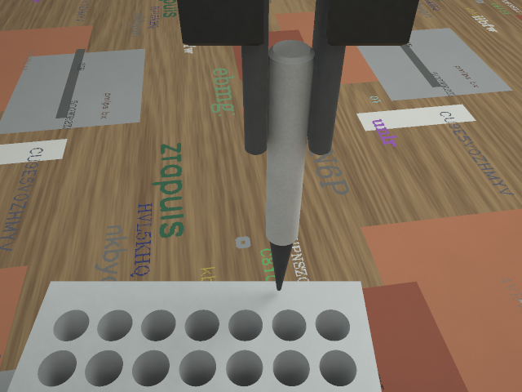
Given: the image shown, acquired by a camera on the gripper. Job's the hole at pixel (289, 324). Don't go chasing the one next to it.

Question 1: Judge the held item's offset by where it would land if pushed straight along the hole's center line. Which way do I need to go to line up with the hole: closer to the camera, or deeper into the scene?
Closer to the camera.
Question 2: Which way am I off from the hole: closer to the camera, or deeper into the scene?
Deeper into the scene.
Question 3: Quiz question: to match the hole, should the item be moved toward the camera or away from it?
Toward it
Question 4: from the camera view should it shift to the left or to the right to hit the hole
to the right
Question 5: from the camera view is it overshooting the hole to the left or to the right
to the left
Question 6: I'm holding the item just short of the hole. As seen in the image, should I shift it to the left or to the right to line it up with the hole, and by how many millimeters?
To the right, 4.5 mm
